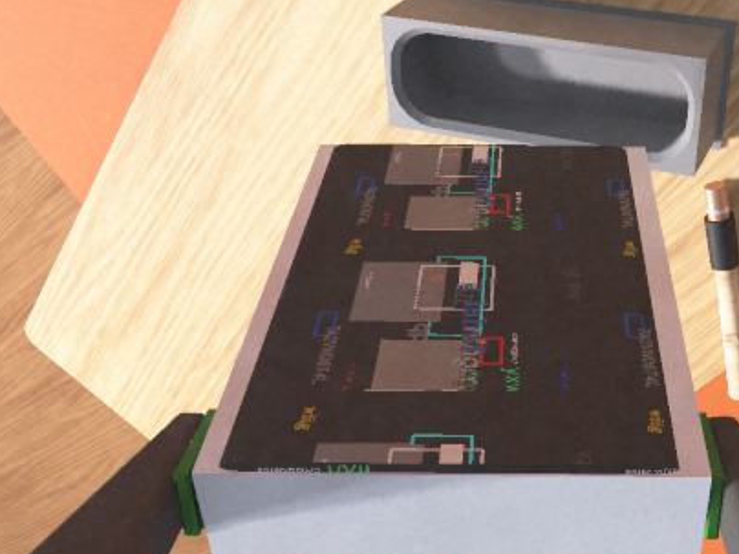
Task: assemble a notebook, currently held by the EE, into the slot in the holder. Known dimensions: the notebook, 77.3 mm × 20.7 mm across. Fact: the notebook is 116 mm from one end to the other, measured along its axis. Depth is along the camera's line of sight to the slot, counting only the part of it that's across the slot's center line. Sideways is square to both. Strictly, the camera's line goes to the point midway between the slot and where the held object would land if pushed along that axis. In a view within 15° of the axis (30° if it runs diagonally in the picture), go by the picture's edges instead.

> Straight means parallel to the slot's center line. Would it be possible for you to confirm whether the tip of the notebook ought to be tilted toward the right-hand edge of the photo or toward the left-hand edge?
It ought to be tilted toward the right-hand edge.
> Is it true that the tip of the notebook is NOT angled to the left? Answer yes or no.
no
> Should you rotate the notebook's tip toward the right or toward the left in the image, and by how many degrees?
Toward the right, 15°
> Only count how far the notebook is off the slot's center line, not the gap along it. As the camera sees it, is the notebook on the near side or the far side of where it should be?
the far side
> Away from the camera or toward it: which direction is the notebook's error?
Away from the camera.
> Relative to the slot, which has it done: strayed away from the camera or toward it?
away
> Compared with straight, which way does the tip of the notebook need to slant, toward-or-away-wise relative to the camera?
Toward the camera
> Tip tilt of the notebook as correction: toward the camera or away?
As correction, the tip should be tilted 14° toward the camera.
